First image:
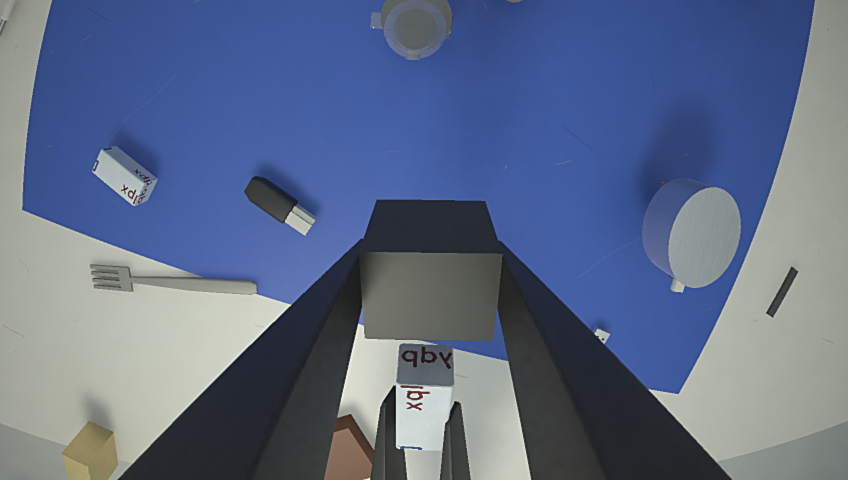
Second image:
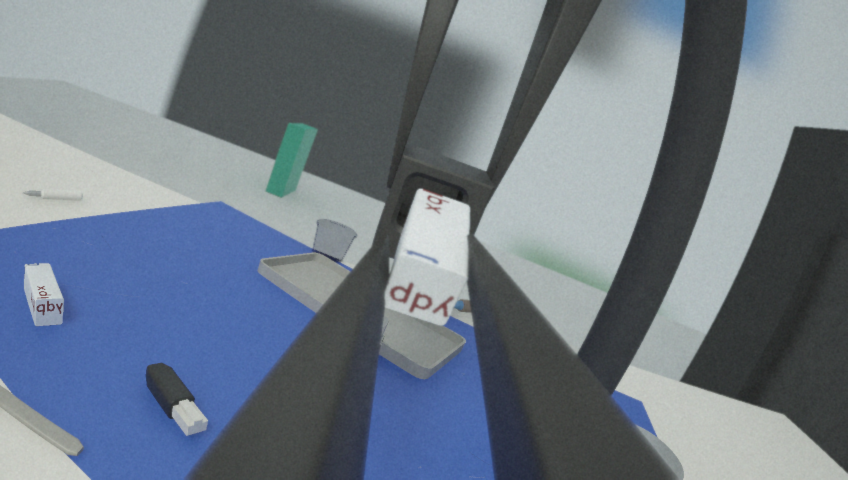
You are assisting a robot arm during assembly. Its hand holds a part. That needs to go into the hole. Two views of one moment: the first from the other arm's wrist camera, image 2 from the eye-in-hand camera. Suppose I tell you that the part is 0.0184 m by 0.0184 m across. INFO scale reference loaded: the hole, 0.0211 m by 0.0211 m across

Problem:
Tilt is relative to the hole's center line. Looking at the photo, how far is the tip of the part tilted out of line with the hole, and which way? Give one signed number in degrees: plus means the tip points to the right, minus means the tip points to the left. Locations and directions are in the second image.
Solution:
5.7°

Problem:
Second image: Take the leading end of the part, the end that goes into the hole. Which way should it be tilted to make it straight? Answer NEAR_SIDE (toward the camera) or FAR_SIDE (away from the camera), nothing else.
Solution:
FAR_SIDE

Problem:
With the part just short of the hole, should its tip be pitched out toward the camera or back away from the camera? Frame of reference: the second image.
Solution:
Back away from the camera

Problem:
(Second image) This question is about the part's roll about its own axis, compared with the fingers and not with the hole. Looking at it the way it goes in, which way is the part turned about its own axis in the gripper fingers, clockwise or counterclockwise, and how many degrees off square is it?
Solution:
19.1° clockwise

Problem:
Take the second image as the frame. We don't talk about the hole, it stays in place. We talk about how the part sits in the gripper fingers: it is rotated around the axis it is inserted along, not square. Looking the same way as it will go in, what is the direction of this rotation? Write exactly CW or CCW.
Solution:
CW

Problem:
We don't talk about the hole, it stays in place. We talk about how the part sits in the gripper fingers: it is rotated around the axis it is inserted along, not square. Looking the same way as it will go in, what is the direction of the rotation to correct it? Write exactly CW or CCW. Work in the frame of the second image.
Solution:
CCW

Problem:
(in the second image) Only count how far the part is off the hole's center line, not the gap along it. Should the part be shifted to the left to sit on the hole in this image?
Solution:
Yes

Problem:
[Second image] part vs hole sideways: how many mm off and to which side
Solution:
2.0 mm, right

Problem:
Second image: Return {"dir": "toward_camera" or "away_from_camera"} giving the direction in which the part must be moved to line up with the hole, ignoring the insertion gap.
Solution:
{"dir": "away_from_camera"}

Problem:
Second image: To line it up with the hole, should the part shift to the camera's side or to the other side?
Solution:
the other side

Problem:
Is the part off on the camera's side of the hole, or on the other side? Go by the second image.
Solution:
the camera's side
